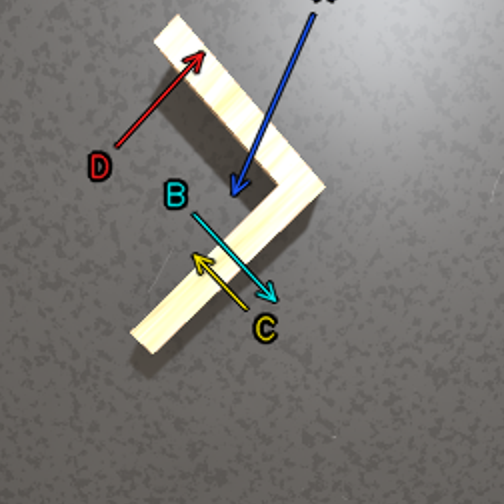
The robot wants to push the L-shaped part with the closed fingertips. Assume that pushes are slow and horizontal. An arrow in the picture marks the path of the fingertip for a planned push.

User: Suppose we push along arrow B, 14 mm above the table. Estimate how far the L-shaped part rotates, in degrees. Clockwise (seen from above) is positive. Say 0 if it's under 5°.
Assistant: -20
